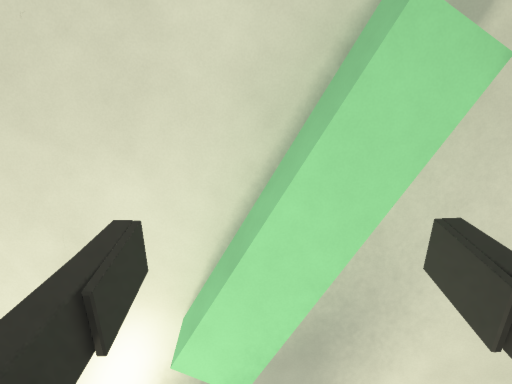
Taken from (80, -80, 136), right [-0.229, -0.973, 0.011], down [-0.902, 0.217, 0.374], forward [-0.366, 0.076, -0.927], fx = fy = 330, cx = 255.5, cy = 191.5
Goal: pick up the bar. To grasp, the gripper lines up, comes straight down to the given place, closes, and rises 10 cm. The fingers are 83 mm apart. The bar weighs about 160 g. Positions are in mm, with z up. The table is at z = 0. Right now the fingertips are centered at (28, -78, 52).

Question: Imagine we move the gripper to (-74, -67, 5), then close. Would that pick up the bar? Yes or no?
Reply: No

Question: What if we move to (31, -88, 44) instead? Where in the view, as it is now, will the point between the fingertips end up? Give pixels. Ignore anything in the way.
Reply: (313, 215)

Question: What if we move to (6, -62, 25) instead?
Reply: (251, 265)
